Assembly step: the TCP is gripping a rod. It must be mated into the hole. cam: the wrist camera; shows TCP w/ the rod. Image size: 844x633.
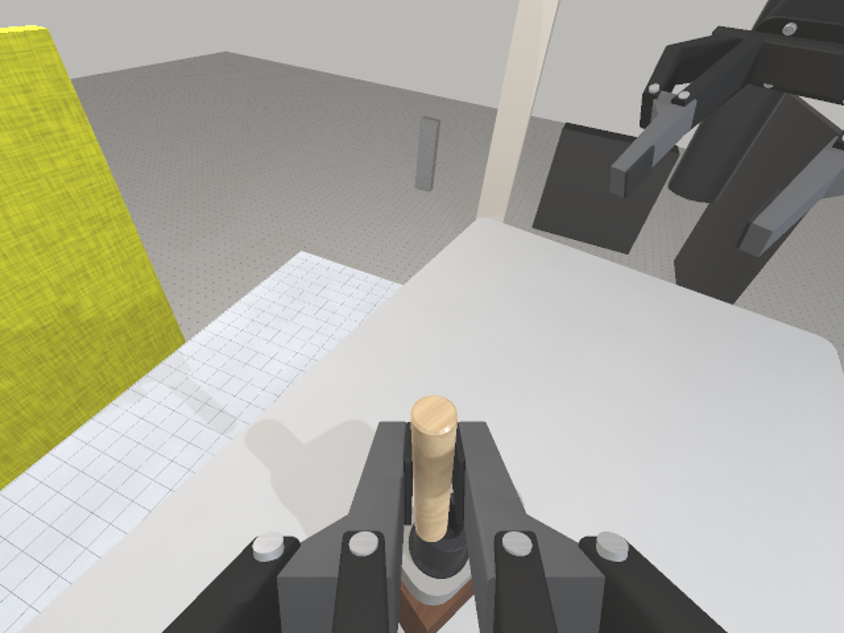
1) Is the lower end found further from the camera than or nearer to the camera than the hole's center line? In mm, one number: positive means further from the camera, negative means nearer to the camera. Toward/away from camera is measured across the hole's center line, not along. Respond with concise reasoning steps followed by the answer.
Lower end at (431, 525), hole at (446, 520)
Gap along the axis ≈ 10.9 mm
Pushed straight in, it lands at (427, 537)
Its miss has a component of 23.3 px nearer to the camera
Scale that way ≈ 2.87 px/mm
Offset = 23.3 / 2.87 = 8.1 mm
Answer: -8.1
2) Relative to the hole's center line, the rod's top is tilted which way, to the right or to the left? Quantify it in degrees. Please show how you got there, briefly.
Lower end at (431, 525)
50 mm back along its center line: (433, 447)
If it were straight, that would be at (451, 449)
The difference has a component of 18.2 px to the left
At about 3.98 px/mm, that's 18.2 / 3.98 = 4.6 mm
Its top leans asin(4.6 / 50) = 5° that way, so its lower end points to the right
Answer: Left, 5 deg
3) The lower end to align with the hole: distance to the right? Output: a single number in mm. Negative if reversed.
4.7
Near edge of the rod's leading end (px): (426, 539)
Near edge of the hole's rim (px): (441, 538)
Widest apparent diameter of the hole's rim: 38 px
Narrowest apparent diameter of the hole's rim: 34 px
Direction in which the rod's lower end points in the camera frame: [0.00, 0.75, 0.67]
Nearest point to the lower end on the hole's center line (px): (451, 507)
